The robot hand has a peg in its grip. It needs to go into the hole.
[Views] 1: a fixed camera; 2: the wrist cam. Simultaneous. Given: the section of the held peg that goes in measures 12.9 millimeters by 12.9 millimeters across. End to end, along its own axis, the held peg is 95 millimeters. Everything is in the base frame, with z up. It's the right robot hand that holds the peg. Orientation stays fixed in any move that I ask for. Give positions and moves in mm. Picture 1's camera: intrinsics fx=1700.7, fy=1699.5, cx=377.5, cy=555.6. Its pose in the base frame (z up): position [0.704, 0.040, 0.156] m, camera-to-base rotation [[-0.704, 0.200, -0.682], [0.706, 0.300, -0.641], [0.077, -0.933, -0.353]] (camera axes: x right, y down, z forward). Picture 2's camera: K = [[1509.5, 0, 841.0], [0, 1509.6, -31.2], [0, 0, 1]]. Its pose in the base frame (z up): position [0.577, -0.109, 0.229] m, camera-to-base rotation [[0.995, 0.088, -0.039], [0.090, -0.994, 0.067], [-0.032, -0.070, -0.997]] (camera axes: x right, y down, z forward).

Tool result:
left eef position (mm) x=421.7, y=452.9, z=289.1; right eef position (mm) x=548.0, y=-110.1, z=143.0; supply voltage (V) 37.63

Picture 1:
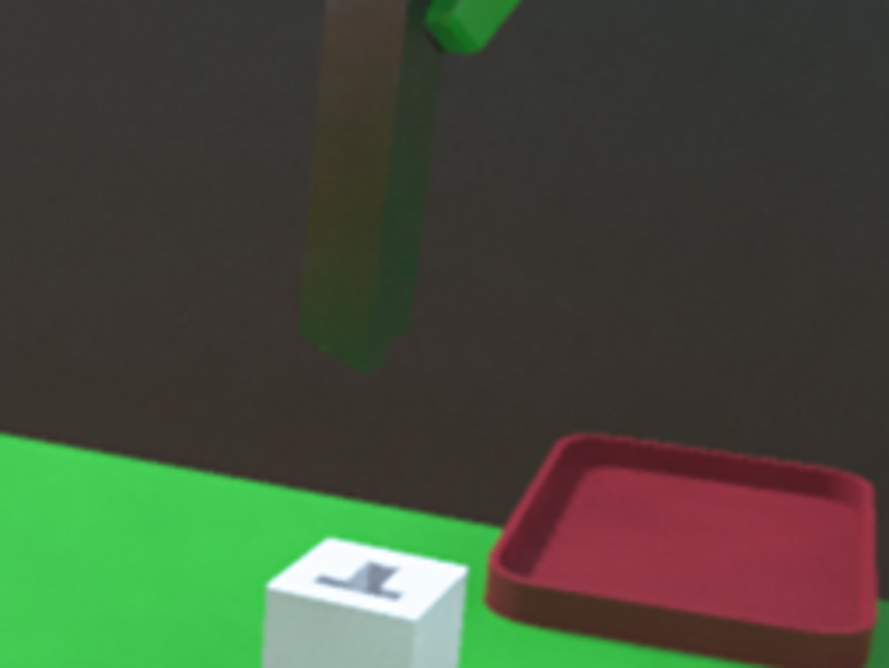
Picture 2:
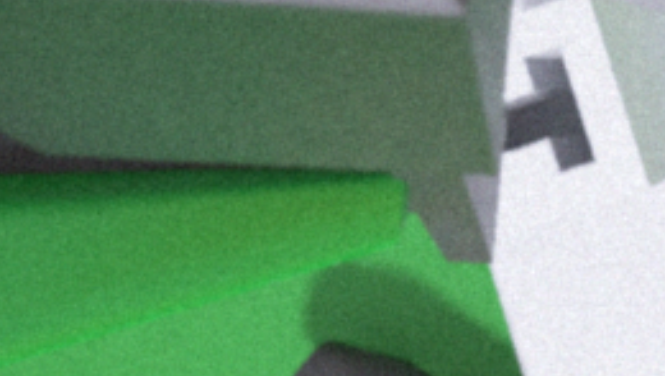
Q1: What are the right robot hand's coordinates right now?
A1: x=548.0, y=-110.1, z=143.0
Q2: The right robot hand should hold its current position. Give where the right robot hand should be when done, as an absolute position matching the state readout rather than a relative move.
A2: x=548.0, y=-110.1, z=143.0
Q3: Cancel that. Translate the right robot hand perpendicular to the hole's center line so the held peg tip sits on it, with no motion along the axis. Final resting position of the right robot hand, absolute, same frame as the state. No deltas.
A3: x=547.4, y=-105.9, z=143.0
